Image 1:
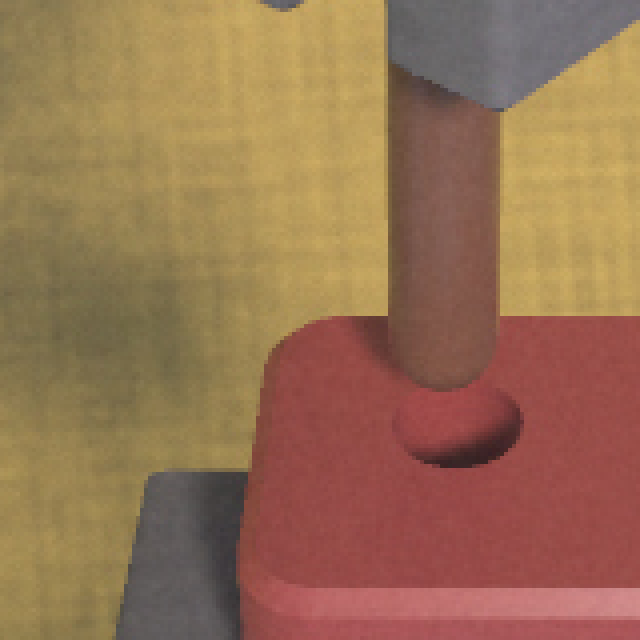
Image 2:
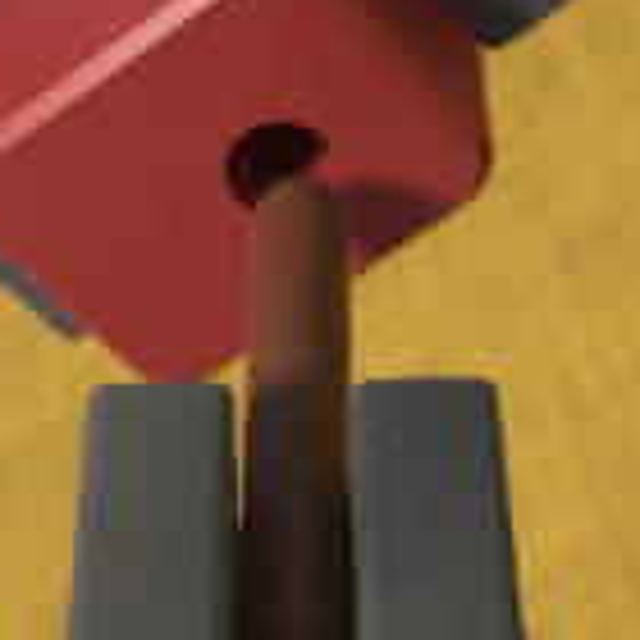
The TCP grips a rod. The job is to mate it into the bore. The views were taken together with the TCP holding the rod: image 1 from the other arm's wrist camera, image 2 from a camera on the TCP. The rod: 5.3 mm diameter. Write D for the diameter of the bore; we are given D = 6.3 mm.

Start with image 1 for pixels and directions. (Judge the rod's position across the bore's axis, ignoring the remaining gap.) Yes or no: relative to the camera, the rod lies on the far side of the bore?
Yes
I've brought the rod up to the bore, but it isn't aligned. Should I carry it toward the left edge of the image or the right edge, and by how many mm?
The right edge, 1 mm
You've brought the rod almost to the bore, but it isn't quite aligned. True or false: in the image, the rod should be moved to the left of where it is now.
False
